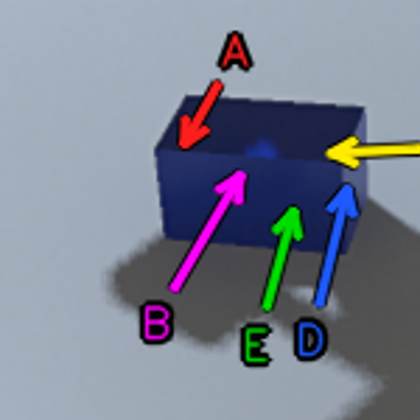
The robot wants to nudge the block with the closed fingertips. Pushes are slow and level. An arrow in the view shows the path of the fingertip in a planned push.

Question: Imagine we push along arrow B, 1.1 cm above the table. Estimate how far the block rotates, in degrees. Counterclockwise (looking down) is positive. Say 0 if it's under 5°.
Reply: -38
